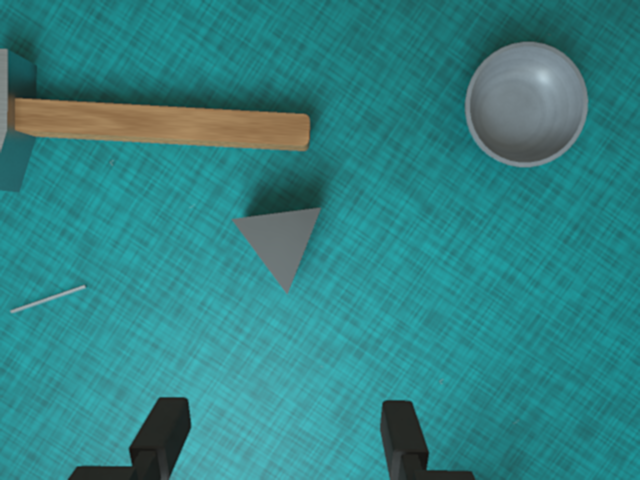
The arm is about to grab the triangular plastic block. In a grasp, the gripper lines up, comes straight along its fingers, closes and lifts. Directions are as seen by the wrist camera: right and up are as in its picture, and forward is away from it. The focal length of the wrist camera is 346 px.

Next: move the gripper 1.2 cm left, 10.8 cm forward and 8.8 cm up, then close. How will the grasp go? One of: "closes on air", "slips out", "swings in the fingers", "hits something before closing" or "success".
closes on air
